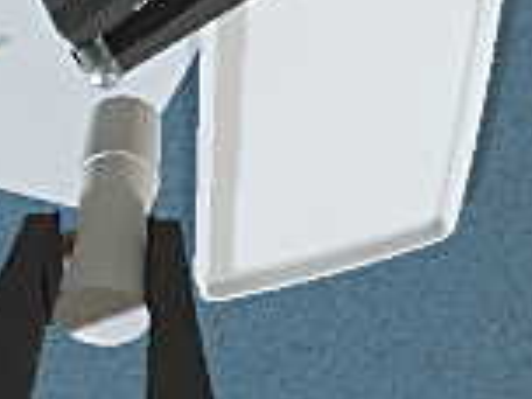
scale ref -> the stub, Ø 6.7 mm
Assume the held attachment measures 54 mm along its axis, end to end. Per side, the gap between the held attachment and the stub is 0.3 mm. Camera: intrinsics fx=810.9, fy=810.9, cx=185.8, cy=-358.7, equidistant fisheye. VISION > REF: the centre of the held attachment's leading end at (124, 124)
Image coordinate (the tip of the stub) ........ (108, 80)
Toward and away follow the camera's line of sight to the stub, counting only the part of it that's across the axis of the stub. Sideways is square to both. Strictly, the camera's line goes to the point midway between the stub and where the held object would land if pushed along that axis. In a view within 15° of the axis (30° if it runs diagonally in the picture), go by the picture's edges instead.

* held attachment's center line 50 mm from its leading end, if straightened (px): (229, 292)
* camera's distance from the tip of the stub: 17.5 cm
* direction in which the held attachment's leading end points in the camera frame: [0.00, 0.01, 1.00]
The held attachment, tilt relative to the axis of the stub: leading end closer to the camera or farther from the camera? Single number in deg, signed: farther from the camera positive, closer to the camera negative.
9.9
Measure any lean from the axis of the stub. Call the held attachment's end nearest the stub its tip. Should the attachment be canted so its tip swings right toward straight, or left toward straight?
Left
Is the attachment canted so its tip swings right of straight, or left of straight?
Right
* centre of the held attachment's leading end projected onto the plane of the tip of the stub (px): (107, 94)
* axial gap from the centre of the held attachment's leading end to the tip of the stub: 0.0118 m
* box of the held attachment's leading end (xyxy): [88, 94, 161, 152]
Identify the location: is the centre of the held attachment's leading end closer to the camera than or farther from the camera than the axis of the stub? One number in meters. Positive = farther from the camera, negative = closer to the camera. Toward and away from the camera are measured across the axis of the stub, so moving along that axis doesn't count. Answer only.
0.0030
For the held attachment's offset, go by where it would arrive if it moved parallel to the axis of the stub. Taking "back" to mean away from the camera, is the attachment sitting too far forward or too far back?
too far back
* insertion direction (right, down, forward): [-0.36, -0.02, 0.93]
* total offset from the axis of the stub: 0.0034 m
